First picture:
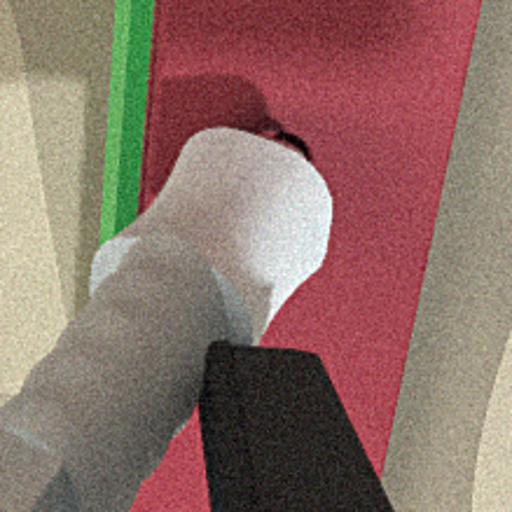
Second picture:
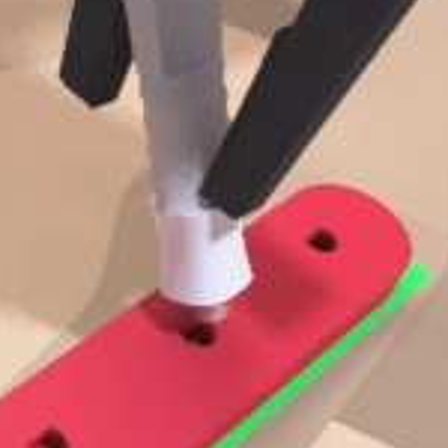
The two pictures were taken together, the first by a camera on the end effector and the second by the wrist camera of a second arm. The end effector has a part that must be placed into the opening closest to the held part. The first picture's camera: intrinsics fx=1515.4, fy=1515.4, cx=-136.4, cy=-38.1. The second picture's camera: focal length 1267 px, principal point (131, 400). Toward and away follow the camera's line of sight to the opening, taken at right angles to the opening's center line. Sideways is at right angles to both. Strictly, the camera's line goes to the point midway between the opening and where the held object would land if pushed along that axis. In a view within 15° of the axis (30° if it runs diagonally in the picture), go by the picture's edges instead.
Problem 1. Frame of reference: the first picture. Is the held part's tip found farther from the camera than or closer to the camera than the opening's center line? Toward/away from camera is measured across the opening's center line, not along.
closer
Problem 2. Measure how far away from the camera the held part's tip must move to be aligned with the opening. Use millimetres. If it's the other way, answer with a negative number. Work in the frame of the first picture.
+1.8
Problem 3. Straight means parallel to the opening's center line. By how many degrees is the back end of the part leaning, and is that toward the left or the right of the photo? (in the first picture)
28°, toward the left.
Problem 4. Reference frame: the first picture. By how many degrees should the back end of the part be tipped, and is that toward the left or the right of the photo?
28°, toward the right.
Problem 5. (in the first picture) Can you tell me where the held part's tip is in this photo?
(279, 167)
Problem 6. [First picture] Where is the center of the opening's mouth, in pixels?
(273, 161)
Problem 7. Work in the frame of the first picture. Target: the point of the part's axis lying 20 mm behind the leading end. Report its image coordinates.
(180, 302)
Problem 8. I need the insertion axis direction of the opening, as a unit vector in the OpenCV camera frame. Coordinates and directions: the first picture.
[0.11, -0.51, 0.85]
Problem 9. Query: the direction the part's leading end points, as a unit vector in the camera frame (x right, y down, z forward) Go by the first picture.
[0.57, -0.43, 0.69]
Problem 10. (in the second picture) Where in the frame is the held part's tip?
(210, 313)
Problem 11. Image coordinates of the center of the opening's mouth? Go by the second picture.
(198, 331)
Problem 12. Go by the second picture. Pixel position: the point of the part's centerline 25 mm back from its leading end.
(194, 177)
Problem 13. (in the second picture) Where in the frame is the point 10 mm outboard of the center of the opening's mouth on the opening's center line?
(216, 293)
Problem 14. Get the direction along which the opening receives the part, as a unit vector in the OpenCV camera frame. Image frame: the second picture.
[-0.25, 0.58, 0.77]
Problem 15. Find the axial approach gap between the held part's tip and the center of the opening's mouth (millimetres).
3.2
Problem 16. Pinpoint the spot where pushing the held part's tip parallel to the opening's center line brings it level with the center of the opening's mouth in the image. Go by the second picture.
(204, 325)
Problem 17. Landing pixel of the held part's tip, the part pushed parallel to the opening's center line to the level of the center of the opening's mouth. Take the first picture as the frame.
(274, 144)
